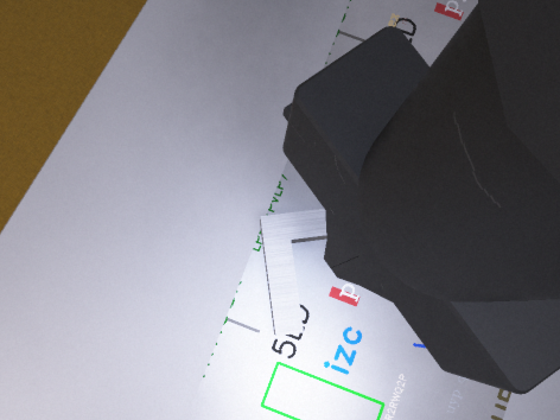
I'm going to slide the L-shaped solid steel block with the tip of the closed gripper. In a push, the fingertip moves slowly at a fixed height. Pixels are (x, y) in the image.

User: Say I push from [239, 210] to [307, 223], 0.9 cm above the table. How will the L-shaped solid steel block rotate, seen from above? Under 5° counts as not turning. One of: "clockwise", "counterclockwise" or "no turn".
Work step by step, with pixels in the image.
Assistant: In the image, it goes mostly right.
The center of mass is at [302, 252].
The push's line passes above the center of mass.
Pushing right, above the center of mass, turns it clockwise.
Answer: clockwise
